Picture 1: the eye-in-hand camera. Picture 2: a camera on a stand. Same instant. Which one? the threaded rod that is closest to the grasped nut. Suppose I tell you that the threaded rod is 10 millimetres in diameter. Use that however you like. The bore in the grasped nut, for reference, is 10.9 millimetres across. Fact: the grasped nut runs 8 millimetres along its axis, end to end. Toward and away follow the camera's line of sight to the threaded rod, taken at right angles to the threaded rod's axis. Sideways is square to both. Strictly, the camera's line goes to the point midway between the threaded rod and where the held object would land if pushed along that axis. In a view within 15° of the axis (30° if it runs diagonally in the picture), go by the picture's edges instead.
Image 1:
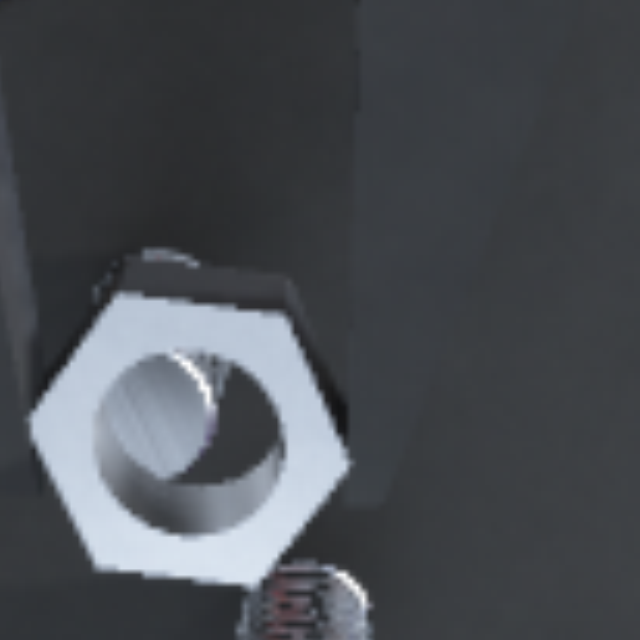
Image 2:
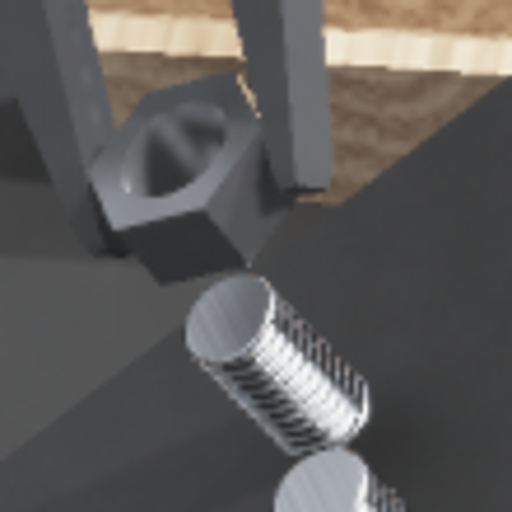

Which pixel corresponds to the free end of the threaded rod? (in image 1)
[139, 415]
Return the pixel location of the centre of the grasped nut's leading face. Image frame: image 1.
[197, 398]
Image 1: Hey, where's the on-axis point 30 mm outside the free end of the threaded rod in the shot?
[84, 637]
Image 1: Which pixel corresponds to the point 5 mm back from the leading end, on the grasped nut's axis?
[192, 425]
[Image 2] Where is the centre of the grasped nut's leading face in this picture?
[221, 208]
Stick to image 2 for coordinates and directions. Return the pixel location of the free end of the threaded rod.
[227, 317]
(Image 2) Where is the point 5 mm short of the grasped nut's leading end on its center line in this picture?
[193, 173]
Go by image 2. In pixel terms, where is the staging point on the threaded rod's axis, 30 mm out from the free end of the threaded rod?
[46, 133]
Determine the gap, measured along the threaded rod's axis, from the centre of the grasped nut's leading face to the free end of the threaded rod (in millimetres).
9
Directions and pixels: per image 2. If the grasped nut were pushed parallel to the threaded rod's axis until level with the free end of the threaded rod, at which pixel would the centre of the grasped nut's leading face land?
[271, 260]
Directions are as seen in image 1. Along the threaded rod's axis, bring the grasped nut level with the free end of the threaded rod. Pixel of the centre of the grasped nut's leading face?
[207, 345]
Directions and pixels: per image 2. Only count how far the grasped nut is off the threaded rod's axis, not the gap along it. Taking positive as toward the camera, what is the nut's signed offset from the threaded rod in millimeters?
-1 mm
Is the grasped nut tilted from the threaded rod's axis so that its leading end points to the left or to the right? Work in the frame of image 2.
left
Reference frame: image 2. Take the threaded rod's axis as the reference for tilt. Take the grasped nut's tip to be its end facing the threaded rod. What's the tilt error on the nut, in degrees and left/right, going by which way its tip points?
4° left
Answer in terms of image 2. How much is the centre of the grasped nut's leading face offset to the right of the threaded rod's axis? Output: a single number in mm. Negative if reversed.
6
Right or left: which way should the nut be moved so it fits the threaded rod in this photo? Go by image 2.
left
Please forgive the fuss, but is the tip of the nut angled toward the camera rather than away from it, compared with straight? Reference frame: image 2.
Yes
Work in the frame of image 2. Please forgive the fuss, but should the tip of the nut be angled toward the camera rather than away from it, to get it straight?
No
